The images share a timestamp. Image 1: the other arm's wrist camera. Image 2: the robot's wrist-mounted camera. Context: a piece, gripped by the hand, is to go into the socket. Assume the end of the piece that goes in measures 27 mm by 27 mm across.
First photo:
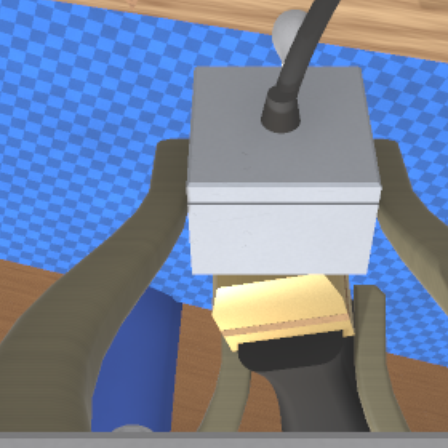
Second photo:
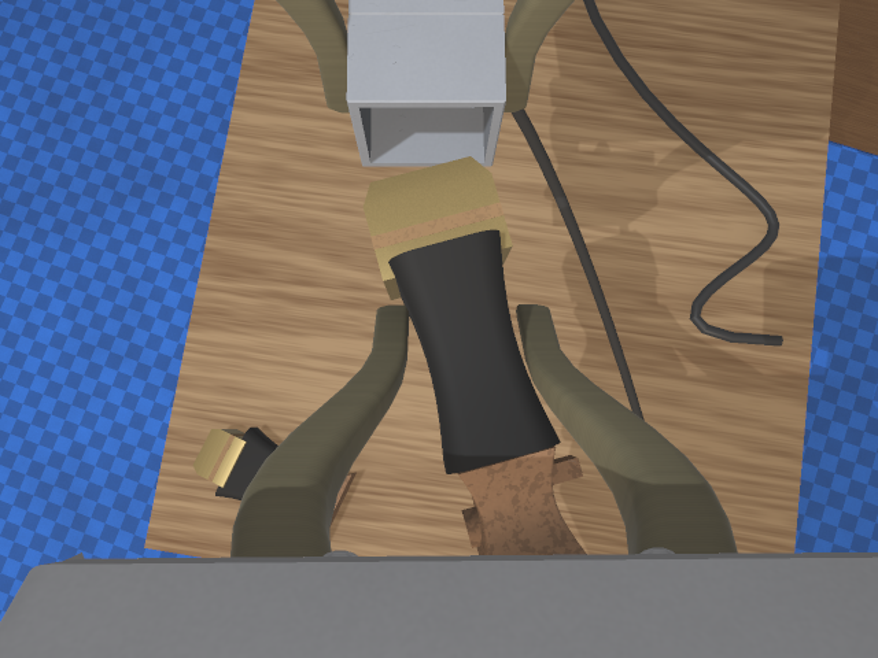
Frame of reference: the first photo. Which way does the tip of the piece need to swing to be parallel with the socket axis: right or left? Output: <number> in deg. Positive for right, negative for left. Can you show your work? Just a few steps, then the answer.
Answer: Tip at x=268, y=236
50 mm back along its center line: x=314, y=349
If it were straight, that would be at x=263, y=366
The difference has a component of 50.7 px right
At about 3.99 px/mm, that's 50.7 / 3.99 = 12.7 mm
Its tail end leans asin(12.7 / 50) = 15° that way, so its tip points left
=> +15
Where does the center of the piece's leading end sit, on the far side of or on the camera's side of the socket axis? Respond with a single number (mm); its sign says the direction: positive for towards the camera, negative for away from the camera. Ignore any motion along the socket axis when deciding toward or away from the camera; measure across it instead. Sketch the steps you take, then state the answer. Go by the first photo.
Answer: The first photo: tip at x=268, y=236, socket at x=276, y=211
The second photo: tip at x=421, y=185, socket at x=427, y=137
Let g be the gap along the axis, d the offset away from the first photo's camera, and s the offset to the right in the first photo
s ≈ -1.4 mm
In the first photo it looks 5.3 mm out along the axis: 0.67 g - 0.74 d = 5.3
In the second photo it looks 10.2 mm out along the axis: 0.9 g + 0.43 d - 0.03 s = 10.2
Solving: g = 10.3 mm, d = 2.1 mm
=> -2.1
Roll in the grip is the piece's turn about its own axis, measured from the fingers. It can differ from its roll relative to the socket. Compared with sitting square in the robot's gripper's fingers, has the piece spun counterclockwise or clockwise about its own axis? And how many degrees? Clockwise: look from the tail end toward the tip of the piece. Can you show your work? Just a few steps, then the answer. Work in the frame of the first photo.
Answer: Across its tip, its midline runs from x=218, y=244 to x=319, y=228
Square in the fingers, that would run from x=218, y=244 to x=319, y=228
So it's rolled about 0°
=> 0°
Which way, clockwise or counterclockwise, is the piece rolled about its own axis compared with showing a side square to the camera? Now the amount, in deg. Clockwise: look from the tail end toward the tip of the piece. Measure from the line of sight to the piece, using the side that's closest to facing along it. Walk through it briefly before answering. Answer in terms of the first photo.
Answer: Across its tip, its midline runs from x=218, y=244 to x=319, y=228
Square to the camera, that would run from x=220, y=256 to x=316, y=216
So it's rolled about 17° counterclockwise
=> 17° counterclockwise
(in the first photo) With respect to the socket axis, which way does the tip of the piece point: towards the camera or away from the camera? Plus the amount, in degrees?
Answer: 5° towards
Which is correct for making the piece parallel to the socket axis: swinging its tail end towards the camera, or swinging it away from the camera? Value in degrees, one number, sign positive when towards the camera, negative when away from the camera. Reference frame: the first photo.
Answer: +5
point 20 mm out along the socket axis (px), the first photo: x=273, y=274
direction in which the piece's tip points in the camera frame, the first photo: [-0.26, -0.64, -0.72]
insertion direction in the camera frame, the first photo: [0.00, -0.72, -0.70]
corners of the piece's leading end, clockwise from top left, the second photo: x=370, y=182, x=470, y=156, x=465, y=187, x=378, y=210
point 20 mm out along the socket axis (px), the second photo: x=427, y=223
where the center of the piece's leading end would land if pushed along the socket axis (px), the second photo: x=421, y=142
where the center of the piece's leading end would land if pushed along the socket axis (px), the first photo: x=269, y=203
